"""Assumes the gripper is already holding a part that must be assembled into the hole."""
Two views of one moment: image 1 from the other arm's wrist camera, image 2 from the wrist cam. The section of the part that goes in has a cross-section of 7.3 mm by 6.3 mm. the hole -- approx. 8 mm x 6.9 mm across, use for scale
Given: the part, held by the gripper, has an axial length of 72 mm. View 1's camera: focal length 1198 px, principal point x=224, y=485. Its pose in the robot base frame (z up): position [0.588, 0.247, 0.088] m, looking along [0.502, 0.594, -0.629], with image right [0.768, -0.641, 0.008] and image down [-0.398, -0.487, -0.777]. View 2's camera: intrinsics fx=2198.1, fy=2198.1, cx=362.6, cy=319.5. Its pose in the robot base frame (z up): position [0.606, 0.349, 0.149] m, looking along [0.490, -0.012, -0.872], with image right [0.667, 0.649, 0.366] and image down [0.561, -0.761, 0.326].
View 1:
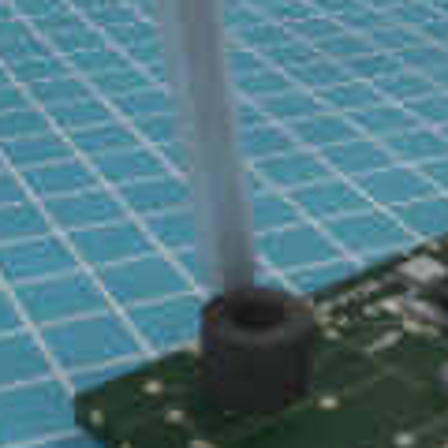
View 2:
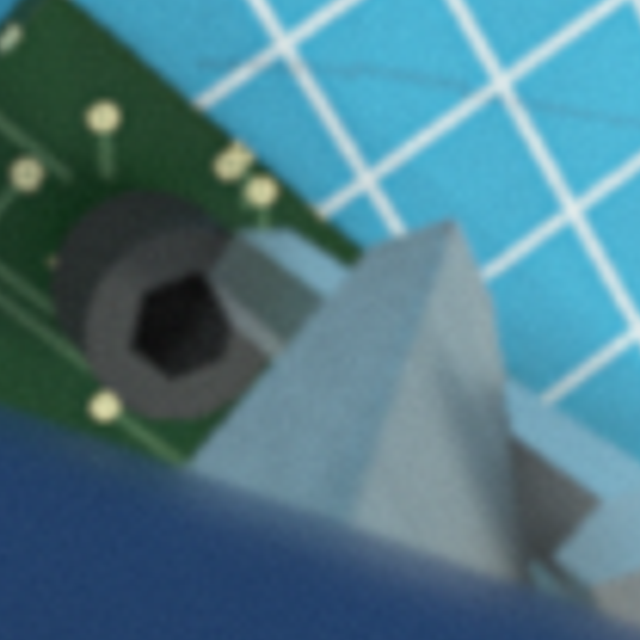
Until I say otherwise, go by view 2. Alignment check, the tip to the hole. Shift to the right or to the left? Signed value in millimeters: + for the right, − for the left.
-5.0
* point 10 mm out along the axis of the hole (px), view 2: x=229, y=377
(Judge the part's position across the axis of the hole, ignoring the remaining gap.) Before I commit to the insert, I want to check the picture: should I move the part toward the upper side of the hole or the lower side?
Move it toward the lower side in the picture.
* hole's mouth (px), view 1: x=257, y=314
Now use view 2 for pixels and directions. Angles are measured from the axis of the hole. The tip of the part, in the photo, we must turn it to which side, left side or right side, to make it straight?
left
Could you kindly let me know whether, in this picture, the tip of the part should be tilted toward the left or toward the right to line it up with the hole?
The tip should be tilted toward the left.
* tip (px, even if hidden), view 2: x=260, y=276
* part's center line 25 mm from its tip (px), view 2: x=363, y=357
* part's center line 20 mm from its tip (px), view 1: x=207, y=127
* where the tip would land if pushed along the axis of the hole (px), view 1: x=232, y=291
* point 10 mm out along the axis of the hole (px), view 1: x=259, y=238
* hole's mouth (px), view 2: x=183, y=326
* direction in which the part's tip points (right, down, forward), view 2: [-0.28, -0.20, 0.94]
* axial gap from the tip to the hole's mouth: 1.6 mm
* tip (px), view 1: x=232, y=280
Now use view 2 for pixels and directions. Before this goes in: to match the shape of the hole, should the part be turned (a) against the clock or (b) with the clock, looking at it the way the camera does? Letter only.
a
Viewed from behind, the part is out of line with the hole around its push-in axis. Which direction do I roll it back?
Counterclockwise
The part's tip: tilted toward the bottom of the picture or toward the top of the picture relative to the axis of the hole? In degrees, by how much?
8 deg down
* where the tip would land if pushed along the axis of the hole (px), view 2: x=252, y=269
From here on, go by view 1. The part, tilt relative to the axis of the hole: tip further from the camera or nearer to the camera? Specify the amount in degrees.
4 deg further
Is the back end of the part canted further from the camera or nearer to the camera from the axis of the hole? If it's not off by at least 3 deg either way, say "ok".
nearer
